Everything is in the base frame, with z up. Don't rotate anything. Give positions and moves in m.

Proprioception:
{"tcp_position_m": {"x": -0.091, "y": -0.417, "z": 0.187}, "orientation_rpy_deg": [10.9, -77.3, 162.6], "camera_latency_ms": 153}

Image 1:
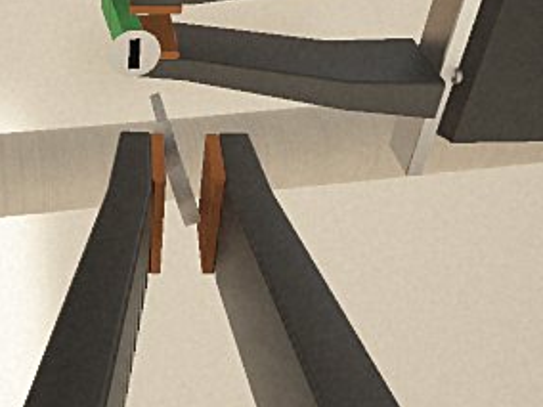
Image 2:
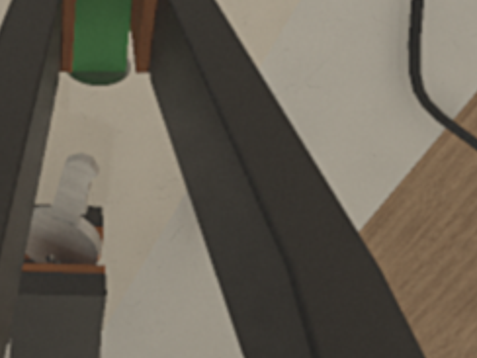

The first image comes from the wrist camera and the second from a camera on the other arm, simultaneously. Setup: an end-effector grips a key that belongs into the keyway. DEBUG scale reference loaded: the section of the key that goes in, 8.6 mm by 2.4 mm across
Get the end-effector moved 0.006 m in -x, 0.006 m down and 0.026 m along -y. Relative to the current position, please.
{"x": -0.006, "y": -0.026, "z": -0.006}
